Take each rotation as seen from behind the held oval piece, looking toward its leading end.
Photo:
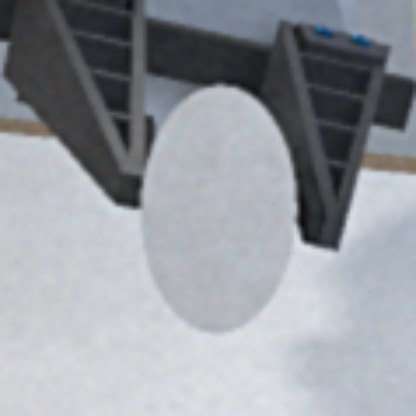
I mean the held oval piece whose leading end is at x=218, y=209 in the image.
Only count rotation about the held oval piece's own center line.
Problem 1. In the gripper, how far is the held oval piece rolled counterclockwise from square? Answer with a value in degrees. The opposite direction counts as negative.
-10.6

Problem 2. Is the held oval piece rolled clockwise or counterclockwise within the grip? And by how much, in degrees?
10.6 degrees clockwise

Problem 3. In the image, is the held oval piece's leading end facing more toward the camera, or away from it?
toward
